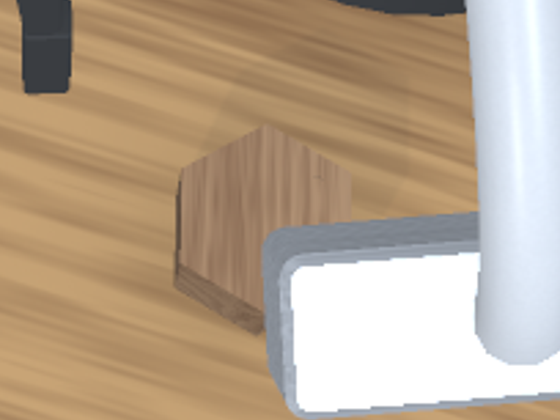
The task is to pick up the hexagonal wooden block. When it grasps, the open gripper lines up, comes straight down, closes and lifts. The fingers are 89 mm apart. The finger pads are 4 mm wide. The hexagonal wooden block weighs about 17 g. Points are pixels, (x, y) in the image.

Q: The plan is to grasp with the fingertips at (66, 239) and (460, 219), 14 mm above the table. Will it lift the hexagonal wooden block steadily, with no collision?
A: Yes
